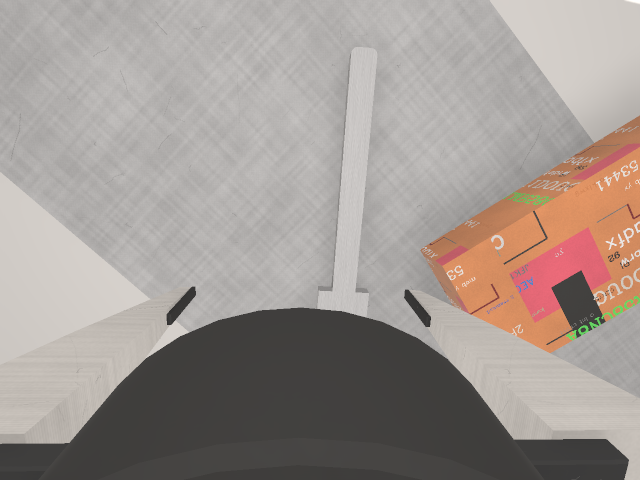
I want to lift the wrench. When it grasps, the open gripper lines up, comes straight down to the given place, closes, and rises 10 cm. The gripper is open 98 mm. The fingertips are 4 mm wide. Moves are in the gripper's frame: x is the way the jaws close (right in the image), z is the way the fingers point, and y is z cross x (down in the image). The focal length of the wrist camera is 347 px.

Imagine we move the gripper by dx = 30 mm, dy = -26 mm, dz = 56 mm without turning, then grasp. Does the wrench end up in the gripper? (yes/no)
yes

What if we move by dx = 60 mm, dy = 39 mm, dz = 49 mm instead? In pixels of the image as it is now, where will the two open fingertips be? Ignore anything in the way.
[318, 322] and [469, 323]

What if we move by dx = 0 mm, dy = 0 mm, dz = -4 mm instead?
[193, 294] and [406, 296]

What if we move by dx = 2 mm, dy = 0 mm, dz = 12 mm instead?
[207, 282] and [401, 284]

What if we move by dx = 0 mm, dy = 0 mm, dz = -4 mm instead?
[193, 293] and [406, 296]
